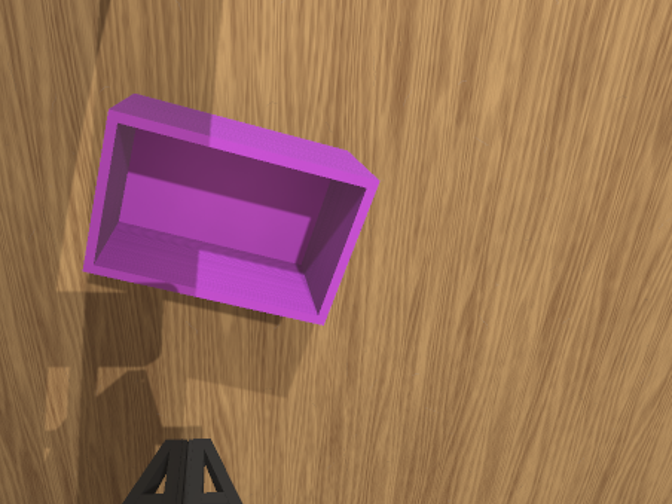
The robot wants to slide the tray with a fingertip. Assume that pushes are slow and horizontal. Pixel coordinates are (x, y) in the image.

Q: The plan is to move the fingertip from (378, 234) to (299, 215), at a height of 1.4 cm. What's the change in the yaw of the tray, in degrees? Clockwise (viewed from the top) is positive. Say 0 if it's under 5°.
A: 0
